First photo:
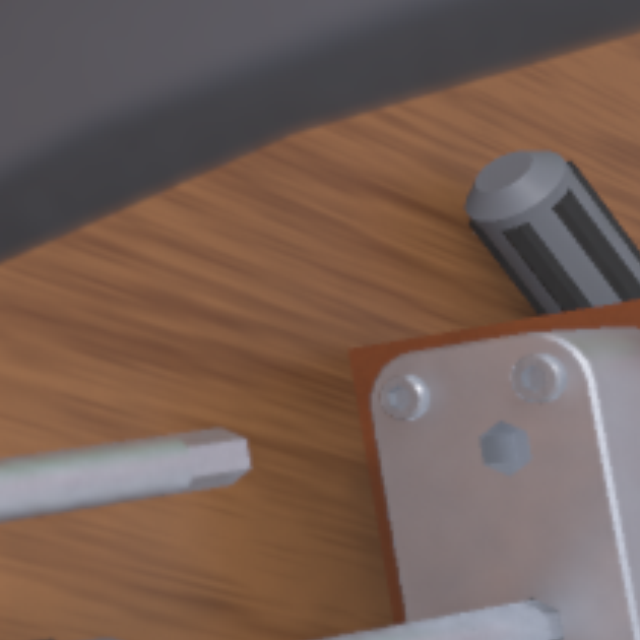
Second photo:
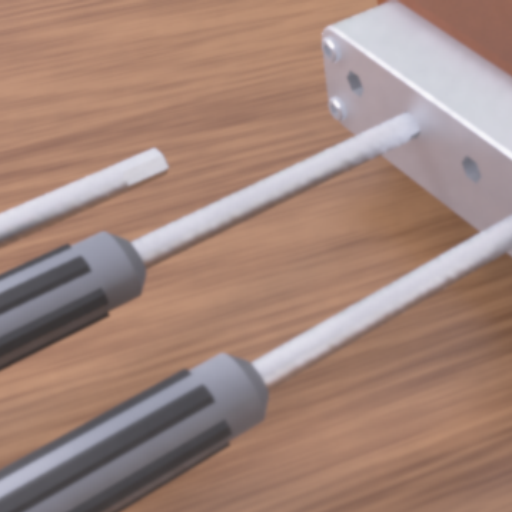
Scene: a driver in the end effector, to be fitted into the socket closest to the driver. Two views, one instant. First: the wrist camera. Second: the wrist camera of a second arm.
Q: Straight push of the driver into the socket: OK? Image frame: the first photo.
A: Not yet. Shift the driver 2.6 mm down in the image. Then slide it straight in.

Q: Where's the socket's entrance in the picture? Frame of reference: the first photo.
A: (505, 448)

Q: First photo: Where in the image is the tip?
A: (228, 455)

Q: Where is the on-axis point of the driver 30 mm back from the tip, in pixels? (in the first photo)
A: (35, 485)

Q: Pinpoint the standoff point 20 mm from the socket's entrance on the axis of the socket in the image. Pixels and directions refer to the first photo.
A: (403, 460)

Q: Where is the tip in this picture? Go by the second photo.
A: (162, 160)

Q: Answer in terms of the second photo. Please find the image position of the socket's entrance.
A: (355, 83)

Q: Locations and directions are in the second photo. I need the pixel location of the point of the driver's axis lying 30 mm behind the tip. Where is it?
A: (31, 217)

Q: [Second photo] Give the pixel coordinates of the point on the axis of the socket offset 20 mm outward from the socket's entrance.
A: (284, 115)

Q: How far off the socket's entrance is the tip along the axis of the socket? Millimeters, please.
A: 49.8 mm

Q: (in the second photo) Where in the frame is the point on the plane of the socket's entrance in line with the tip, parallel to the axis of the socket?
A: (348, 78)

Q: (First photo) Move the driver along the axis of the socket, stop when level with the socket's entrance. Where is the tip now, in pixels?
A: (501, 426)
